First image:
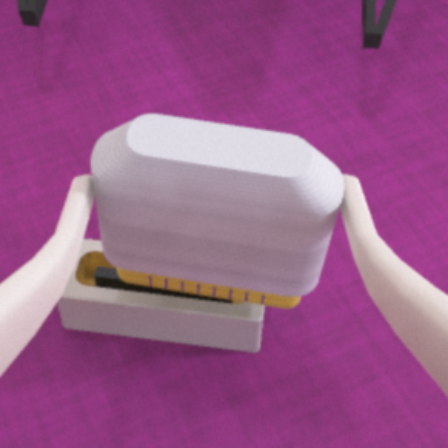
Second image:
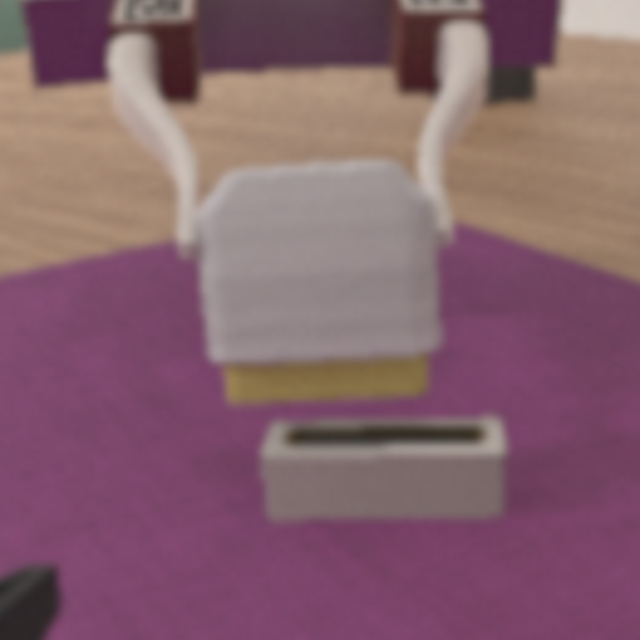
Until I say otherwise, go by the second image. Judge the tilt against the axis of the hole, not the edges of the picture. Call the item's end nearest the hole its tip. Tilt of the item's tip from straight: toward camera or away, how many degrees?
Toward, 4°
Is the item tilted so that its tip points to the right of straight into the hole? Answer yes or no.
yes
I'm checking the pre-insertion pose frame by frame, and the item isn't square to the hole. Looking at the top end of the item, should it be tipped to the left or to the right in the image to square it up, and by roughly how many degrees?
To the right, about 2°
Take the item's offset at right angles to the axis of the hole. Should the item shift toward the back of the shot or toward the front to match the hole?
Toward the front
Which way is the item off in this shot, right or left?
It's off to the left.
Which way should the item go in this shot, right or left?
It should go right.
